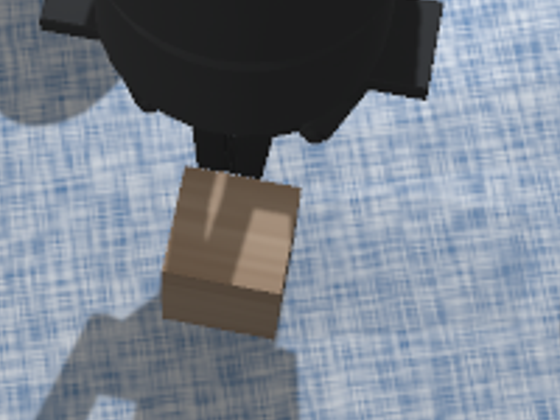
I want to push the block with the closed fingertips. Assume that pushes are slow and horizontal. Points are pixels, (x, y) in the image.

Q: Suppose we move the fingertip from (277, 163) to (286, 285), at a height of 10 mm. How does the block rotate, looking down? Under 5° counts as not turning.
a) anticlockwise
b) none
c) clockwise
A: c

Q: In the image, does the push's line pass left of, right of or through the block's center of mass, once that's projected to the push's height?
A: Right of it

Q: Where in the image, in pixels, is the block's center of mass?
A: (230, 254)

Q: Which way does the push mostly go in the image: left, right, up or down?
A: down
